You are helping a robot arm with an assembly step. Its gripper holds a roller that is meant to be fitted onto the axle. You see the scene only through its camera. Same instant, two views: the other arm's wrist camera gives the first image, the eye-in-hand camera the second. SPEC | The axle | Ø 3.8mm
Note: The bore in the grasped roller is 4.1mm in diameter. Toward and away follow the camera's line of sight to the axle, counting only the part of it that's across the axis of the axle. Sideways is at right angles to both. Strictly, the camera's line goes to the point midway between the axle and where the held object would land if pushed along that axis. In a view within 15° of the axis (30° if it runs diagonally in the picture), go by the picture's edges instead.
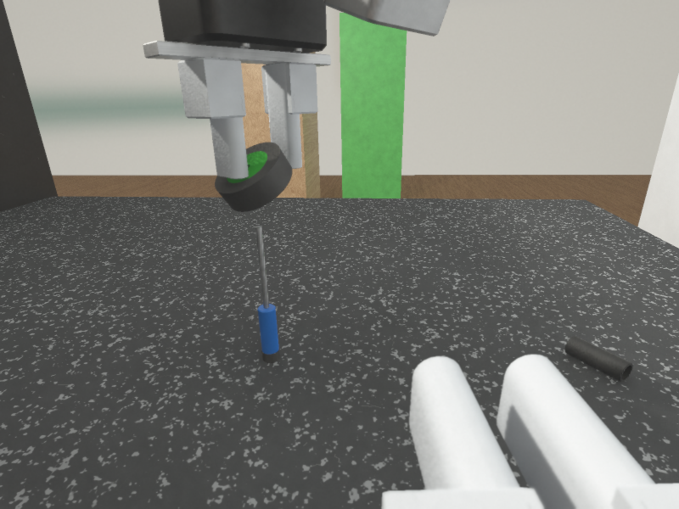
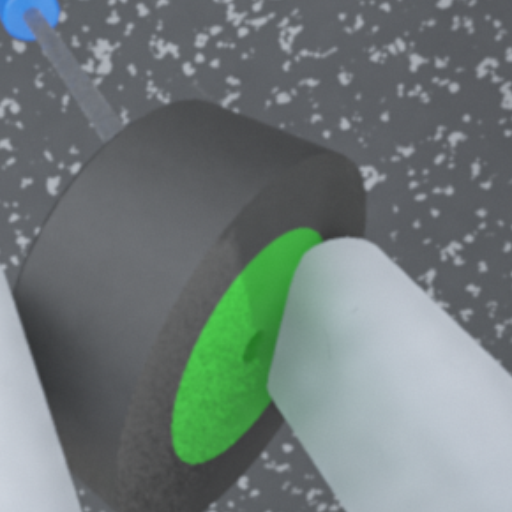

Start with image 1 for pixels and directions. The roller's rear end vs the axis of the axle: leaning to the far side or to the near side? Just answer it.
near side
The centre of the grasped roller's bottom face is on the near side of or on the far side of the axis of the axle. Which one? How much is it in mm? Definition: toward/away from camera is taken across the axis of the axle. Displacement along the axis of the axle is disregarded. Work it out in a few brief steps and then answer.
Image 1: leading end at x=261, y=186, axle at x=258, y=226
Image 2: leading end at x=129, y=270, axle at x=124, y=148
Let g be the gap along the axis, d the offset away from image 1's camera, and s the offset to the right in image 1
s ≈ 3.7 mm
In image 1 it looks 24.1 mm out along the axis: 0.96 g + 0.29 d = 24.1
In image 2 it looks -7.5 mm across the axis (right is positive): -0.95 d - 0.32 s = -7.5
Solving: g = 23.1 mm, d = 6.6 mm
=> far side, 6.6 mm
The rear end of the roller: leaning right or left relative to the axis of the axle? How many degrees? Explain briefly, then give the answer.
Leading end at x=261, y=186
10 mm back along its center line: x=252, y=173
If it were straight, that would be at x=259, y=169
The difference has a component of 7.9 px left
At about 1.71 px/mm, that's 7.9 / 1.71 = 4.6 mm
Its rear end leans asin(4.6 / 10) = 27° that way, so its leading end points right
=> left, 27°
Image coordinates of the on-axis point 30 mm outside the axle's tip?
x=253, y=177
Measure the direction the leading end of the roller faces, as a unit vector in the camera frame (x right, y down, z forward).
[0.41, 0.62, 0.67]
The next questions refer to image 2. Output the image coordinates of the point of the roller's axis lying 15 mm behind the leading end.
x=249, y=344
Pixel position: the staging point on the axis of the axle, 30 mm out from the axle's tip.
x=217, y=283
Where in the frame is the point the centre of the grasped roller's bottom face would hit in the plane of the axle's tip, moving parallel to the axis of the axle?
x=74, y=169
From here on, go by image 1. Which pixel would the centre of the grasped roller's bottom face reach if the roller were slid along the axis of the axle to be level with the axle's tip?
x=264, y=223
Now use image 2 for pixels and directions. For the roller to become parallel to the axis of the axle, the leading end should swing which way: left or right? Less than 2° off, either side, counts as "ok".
right
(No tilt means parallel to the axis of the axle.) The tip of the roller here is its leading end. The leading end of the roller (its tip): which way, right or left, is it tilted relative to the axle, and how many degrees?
Left, 28°
